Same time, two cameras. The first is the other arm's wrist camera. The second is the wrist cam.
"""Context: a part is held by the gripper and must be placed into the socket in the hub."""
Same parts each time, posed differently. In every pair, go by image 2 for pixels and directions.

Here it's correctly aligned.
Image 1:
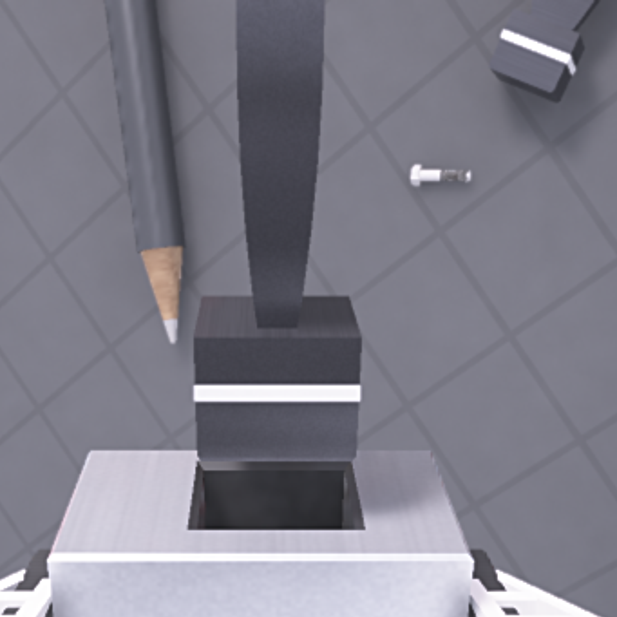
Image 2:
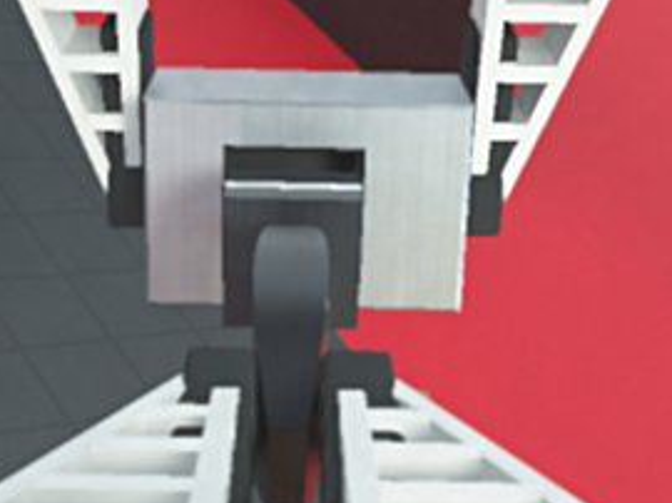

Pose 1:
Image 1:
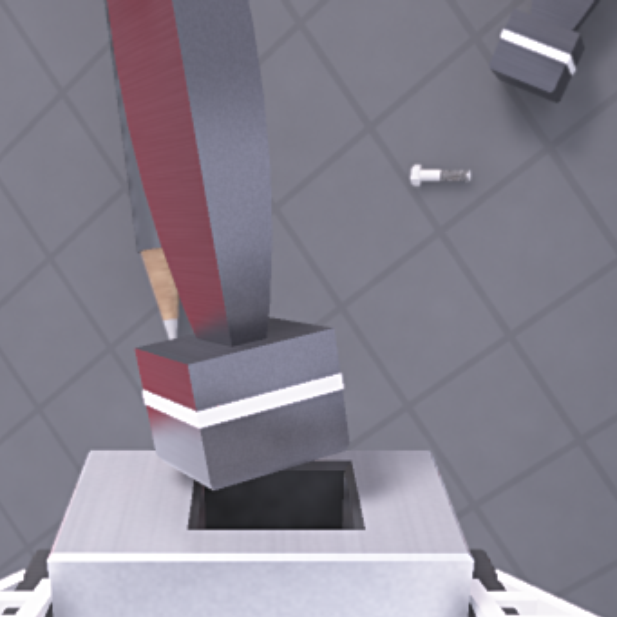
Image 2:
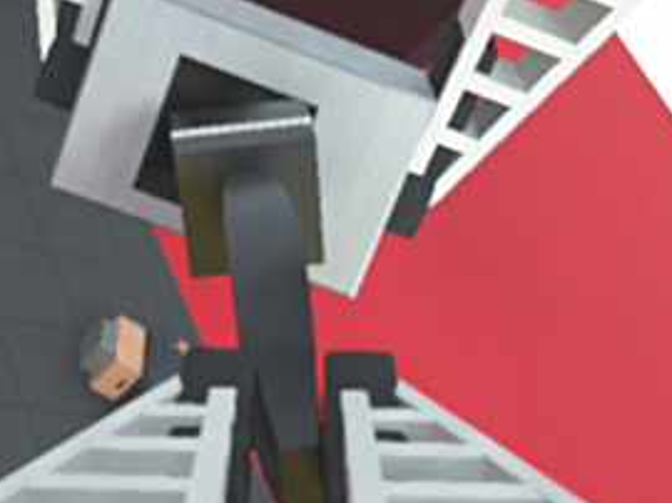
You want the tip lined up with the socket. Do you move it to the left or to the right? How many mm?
left, 2.9 mm
